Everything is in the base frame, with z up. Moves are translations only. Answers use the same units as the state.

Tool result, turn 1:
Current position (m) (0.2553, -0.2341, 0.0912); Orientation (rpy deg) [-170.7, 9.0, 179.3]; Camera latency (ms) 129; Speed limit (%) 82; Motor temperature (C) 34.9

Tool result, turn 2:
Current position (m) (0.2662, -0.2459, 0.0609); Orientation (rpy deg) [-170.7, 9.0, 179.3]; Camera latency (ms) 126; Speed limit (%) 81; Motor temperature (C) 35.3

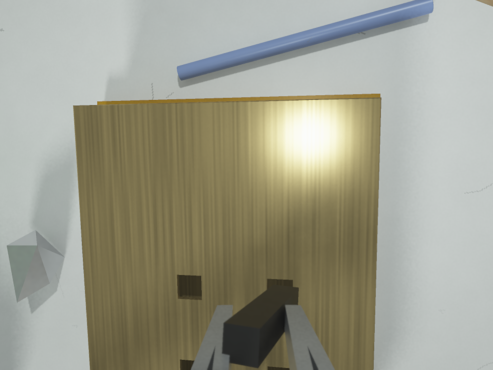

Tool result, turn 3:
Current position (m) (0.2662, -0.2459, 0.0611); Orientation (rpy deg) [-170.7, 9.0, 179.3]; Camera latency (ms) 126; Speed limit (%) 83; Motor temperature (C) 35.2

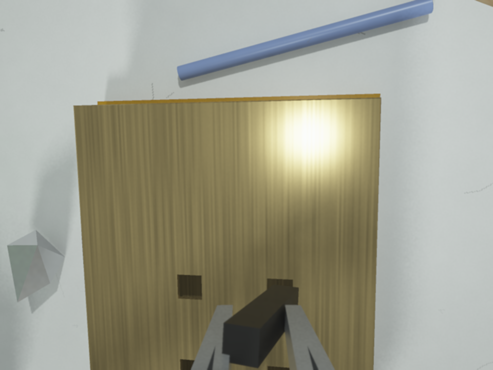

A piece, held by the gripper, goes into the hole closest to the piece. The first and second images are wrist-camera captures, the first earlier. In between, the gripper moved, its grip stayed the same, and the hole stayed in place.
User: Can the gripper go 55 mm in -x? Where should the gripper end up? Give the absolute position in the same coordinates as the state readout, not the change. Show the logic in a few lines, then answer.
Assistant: Now at (0.2662, -0.2459, 0.0611)
Move by (-0.0550, 0.0000, 0.0000)
x: 0.2662 - 0.0550 = 0.2112
y: -0.2459 + 0.0000 = -0.2459
z: 0.0611 + 0.0000 = 0.0611
Answer: (0.2112, -0.2459, 0.0611)
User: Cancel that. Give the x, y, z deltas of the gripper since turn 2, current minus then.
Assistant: (0.0000, 0.0000, 0.0002)
